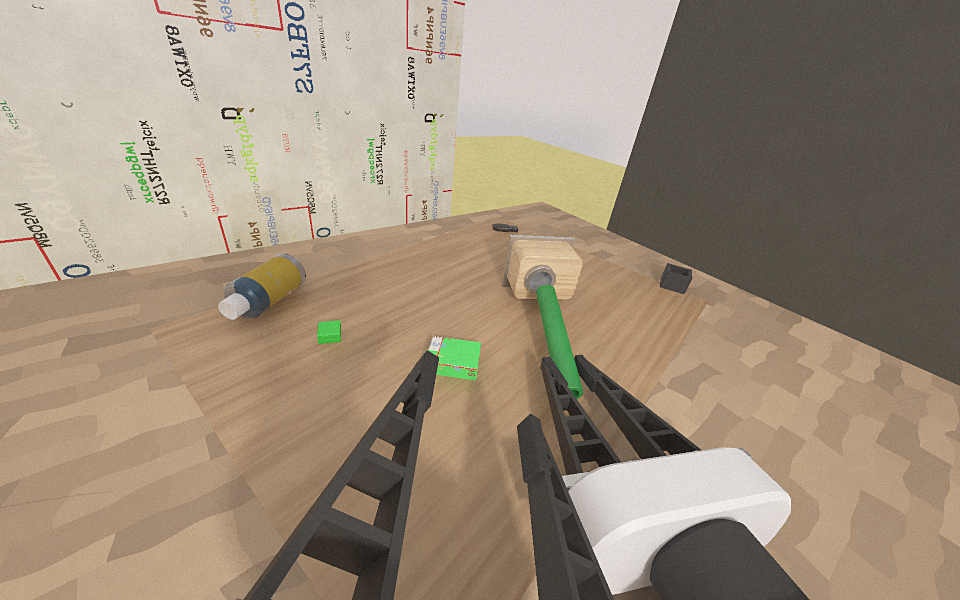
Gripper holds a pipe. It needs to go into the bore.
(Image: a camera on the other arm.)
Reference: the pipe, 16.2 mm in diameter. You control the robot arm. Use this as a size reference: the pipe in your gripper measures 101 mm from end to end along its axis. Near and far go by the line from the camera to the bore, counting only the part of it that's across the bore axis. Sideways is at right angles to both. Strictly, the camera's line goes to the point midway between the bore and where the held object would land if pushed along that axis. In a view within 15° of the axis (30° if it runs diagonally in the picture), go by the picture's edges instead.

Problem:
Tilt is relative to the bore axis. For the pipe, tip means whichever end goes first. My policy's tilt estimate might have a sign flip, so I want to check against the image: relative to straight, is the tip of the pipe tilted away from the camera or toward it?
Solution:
The tip is tilted toward the camera.

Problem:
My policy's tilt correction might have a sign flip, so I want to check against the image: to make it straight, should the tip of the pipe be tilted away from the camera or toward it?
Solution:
The tip should be tilted away from the camera.

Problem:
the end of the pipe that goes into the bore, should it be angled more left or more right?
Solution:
left

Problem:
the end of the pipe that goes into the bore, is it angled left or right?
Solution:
right

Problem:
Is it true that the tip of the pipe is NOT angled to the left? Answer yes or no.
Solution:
yes
